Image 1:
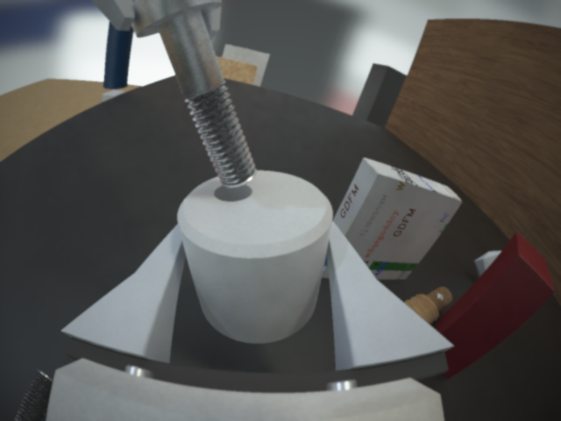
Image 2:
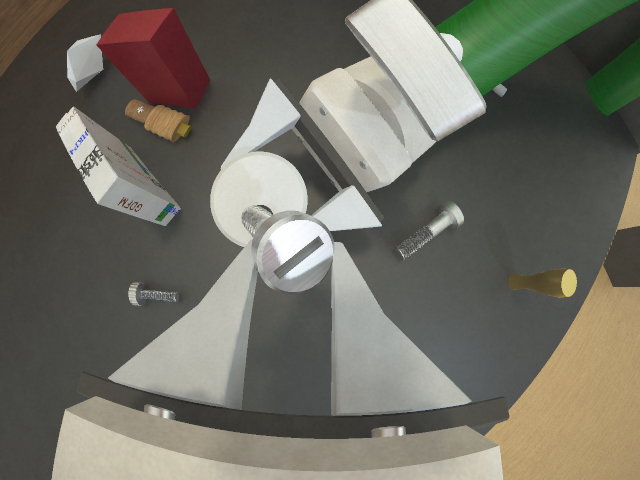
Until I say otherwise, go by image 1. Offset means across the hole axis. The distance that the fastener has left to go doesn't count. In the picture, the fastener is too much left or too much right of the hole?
Too much right
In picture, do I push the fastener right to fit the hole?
No
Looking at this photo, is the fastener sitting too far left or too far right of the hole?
It's sitting too far right.
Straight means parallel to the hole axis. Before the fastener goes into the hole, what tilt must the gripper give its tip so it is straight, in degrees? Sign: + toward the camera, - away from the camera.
+5°
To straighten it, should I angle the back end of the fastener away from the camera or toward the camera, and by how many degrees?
Away from the camera, 5 degrees
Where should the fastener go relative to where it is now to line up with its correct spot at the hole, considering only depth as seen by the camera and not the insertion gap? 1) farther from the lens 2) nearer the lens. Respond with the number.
2
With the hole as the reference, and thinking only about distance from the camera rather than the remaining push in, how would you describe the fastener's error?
Further from the camera than the target
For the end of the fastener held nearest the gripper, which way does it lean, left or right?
left
